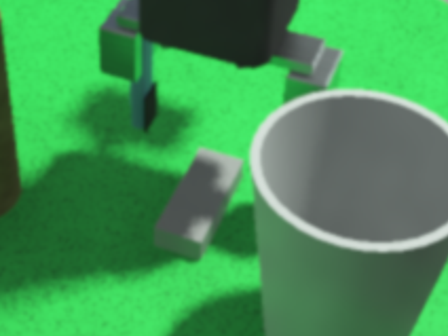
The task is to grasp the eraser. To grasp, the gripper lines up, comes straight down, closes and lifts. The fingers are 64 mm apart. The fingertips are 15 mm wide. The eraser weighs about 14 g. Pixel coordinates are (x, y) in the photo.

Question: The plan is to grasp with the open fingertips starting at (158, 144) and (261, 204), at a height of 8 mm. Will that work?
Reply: Yes
